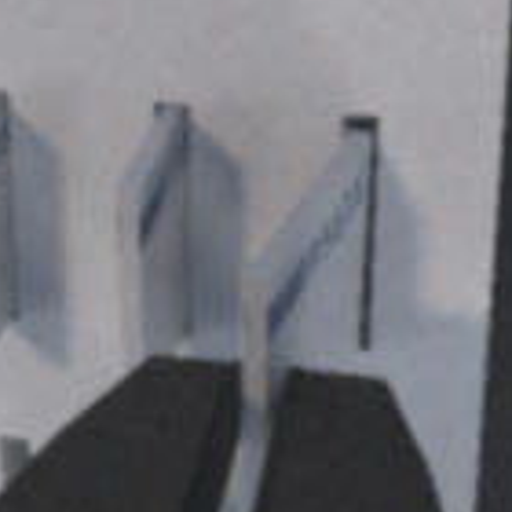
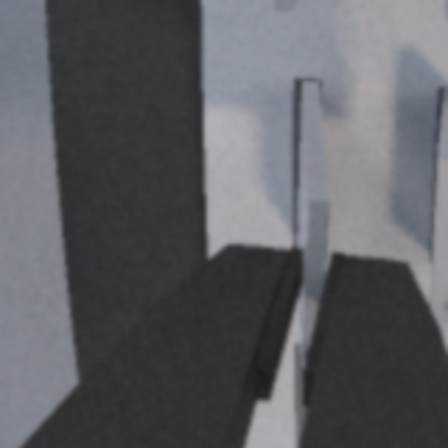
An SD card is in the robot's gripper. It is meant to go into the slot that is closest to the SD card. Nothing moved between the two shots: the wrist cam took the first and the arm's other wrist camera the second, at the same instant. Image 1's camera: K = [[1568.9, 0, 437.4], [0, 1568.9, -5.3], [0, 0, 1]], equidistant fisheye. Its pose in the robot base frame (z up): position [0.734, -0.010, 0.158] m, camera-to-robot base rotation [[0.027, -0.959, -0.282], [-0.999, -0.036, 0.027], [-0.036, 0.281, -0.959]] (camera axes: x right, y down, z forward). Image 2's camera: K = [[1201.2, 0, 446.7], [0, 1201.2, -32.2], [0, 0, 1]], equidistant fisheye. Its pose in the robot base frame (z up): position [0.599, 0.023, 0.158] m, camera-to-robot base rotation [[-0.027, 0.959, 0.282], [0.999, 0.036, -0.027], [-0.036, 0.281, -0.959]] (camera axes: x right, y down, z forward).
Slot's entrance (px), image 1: (356, 236)
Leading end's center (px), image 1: (354, 244)
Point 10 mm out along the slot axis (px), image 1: (347, 282)
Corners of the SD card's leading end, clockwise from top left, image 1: (350, 129), (371, 132), (357, 352), (337, 348)
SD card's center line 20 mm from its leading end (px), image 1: (296, 338)
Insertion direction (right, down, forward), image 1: [0.04, -0.28, 0.96]
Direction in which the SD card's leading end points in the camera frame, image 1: [0.20, -0.27, 0.94]
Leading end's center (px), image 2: (307, 166)
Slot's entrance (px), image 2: (306, 169)
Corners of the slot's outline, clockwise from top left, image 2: (293, 77), (321, 79), (319, 255), (293, 253)
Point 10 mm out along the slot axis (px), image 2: (294, 205)
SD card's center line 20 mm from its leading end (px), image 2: (312, 243)
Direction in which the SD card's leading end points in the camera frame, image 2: [-0.13, -0.29, 0.95]
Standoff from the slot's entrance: 0.3 mm
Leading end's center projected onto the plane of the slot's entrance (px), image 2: (308, 165)
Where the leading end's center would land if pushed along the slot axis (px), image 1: (354, 242)
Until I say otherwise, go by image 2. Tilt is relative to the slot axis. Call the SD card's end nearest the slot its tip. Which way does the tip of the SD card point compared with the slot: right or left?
Left
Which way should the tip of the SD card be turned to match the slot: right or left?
Right
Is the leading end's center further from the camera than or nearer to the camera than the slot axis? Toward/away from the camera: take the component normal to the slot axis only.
Nearer
